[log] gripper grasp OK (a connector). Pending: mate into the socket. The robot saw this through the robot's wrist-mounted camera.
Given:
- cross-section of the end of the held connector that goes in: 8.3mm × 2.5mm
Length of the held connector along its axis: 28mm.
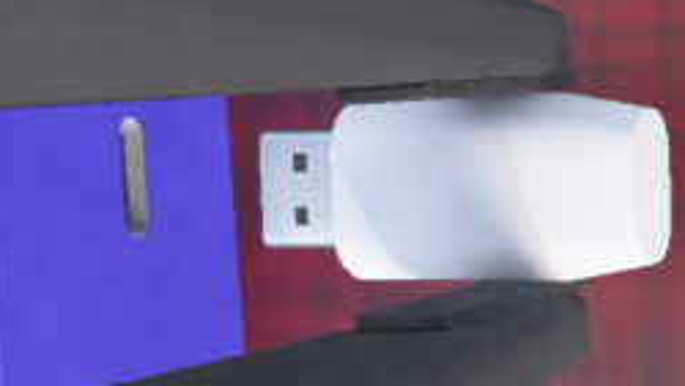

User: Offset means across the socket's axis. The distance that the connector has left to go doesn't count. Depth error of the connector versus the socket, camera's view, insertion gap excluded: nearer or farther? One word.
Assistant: nearer
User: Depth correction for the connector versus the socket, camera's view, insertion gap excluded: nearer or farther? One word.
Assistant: farther
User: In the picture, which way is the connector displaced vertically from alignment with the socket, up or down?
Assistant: Down
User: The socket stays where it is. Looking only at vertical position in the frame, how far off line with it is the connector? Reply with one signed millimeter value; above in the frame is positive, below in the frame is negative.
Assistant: -1.3 mm
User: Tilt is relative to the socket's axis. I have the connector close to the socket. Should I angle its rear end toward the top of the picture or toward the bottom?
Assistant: Top
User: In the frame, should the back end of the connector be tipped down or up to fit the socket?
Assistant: up
